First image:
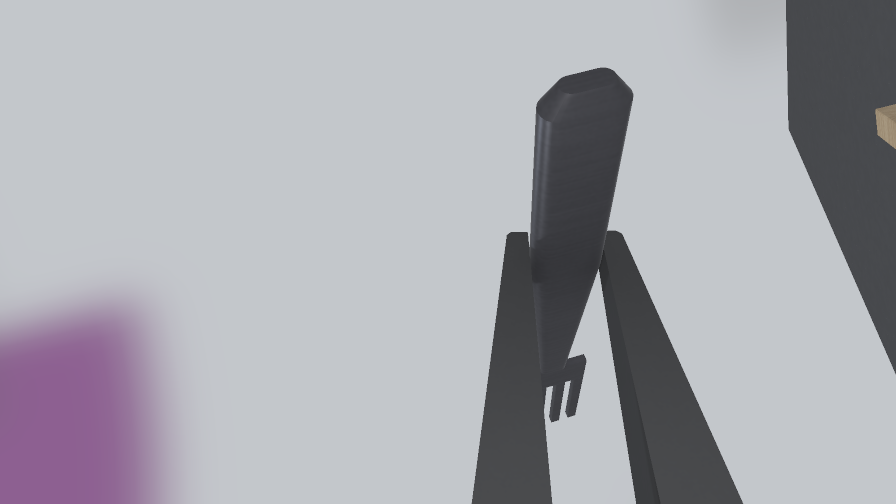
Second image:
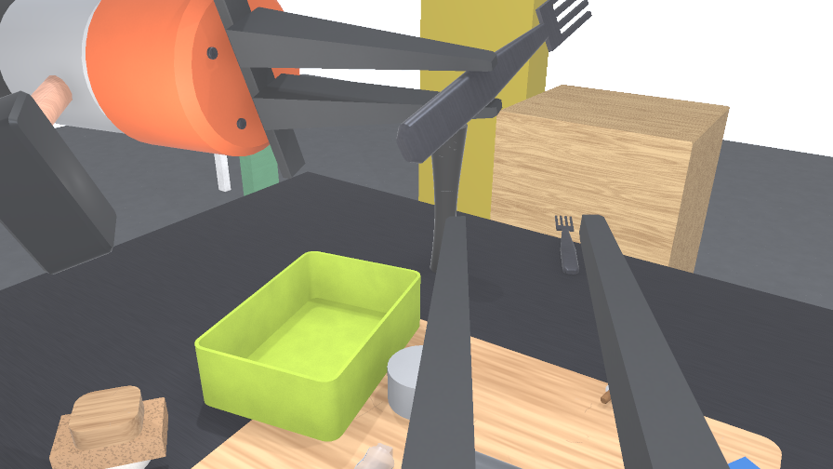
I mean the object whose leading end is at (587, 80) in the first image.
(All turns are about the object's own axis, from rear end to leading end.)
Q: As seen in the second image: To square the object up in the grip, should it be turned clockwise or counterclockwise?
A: clockwise

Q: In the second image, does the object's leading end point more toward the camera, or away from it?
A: toward

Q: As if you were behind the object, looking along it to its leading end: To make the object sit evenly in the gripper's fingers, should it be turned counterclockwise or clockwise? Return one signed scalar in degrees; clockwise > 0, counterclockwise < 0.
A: -17

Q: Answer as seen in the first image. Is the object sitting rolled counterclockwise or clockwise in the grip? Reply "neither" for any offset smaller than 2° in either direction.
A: counterclockwise
